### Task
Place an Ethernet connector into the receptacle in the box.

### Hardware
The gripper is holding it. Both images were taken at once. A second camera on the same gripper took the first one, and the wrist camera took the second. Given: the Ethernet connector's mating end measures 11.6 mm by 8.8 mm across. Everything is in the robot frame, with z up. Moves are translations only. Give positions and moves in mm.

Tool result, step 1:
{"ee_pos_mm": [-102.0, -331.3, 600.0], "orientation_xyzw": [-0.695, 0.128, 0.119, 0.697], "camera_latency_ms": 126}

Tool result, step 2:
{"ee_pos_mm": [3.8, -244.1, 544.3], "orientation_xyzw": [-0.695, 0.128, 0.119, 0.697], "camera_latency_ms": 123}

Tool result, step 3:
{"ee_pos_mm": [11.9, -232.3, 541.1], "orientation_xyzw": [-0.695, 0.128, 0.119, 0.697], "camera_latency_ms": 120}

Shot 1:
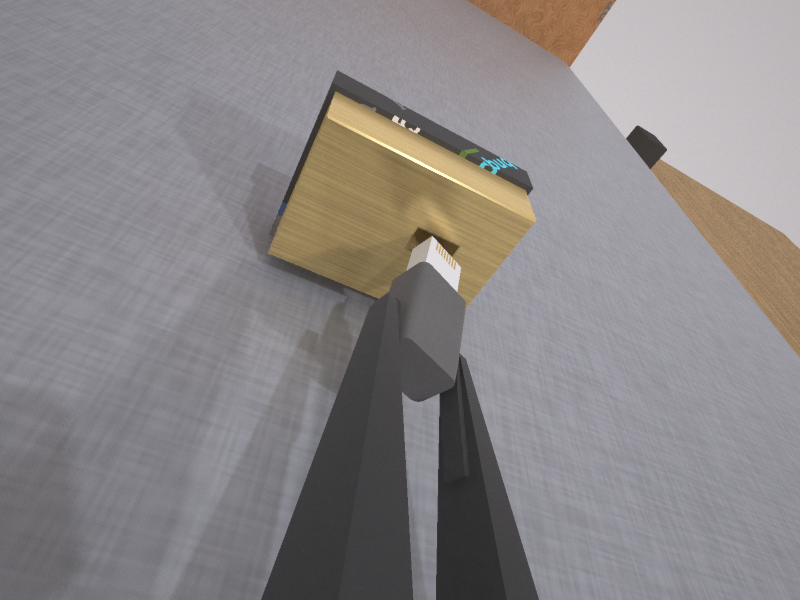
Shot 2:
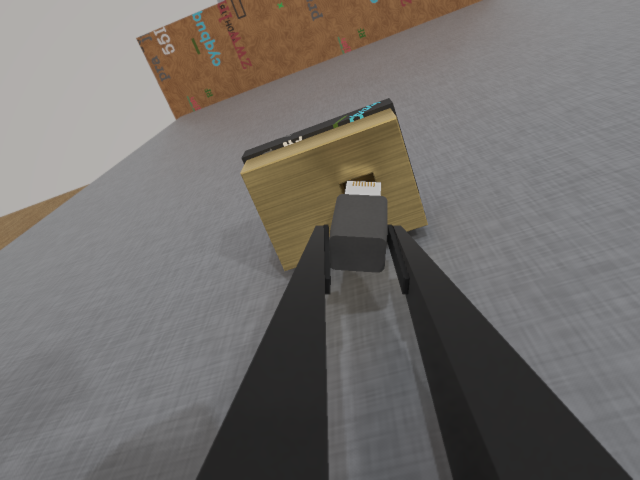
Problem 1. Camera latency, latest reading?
120 ms
